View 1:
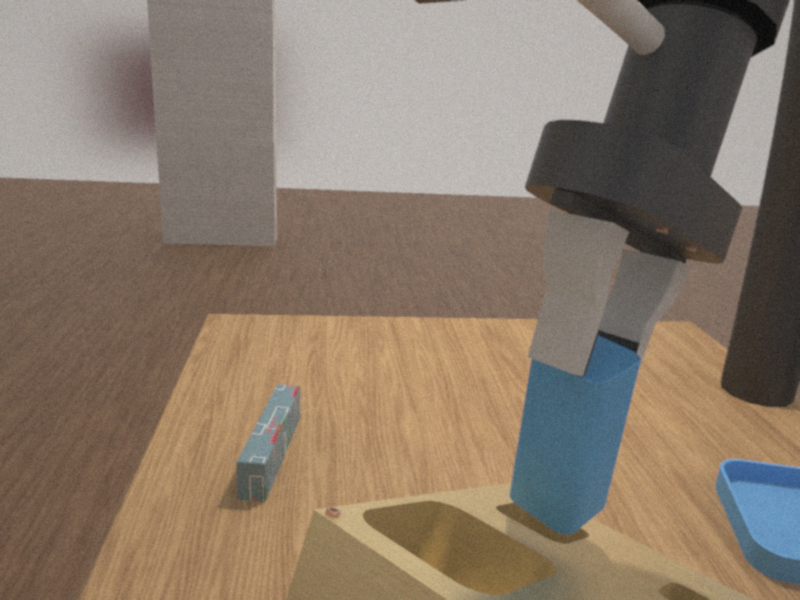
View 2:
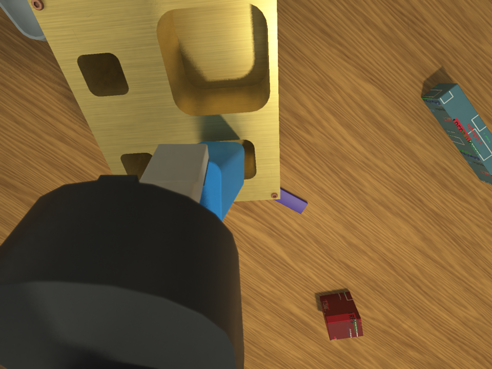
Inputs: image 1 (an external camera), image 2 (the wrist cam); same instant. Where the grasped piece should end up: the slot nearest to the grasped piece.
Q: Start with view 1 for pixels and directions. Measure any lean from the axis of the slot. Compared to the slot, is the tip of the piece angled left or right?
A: Right.
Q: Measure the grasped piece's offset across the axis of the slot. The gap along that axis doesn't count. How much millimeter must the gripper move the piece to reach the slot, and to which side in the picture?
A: 3.4 mm to the left
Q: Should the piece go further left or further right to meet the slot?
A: left
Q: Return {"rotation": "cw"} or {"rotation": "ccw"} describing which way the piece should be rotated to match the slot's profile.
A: {"rotation": "ccw"}
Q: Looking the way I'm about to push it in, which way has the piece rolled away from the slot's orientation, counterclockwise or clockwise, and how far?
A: Clockwise, 4.0°.
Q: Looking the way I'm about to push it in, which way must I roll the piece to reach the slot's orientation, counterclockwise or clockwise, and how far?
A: Counterclockwise, 4.0°.
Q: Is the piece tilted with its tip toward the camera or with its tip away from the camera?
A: It's tilted 26.2° with its tip away from the camera.
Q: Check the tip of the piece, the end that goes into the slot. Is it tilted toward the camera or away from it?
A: Away from it
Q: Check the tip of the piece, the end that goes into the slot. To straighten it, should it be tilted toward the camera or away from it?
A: Toward the camera
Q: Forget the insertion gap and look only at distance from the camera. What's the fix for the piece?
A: Move it away from the camera.
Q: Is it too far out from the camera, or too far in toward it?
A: Too far in toward the camera, 9.6 mm.
